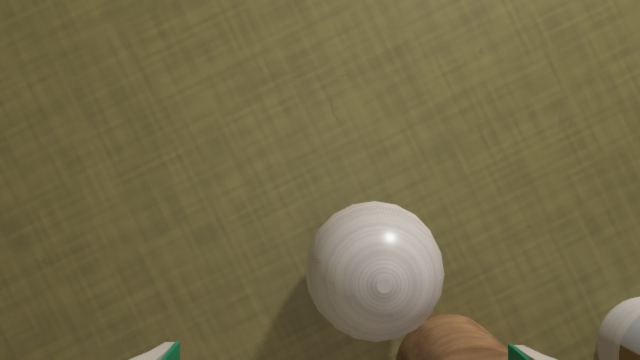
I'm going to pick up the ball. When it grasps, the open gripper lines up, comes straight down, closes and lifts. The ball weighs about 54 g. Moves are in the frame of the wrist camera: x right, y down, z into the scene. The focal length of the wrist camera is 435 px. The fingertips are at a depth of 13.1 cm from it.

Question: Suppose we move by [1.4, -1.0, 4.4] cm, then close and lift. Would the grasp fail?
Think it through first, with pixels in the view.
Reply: Open fingertips: [249, 283] and [494, 286]
Their height above the table: 3.1 cm
Way in: clear.
The fingers overlap it by 2.4 cm from their tips.
Width at the pads: 5.3 cm
Once gripped, the pads press on it about 15° from head-on.
Weight: about 54 g
Center of mass: [373, 269], 0.6 cm horizontally from the middle of where it's gripped
The pads can hold that.
Answer: No

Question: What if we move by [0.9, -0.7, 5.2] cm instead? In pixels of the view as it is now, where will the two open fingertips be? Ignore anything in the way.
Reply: [241, 283] and [475, 286]

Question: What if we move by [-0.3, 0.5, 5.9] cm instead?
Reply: [217, 309] and [443, 311]
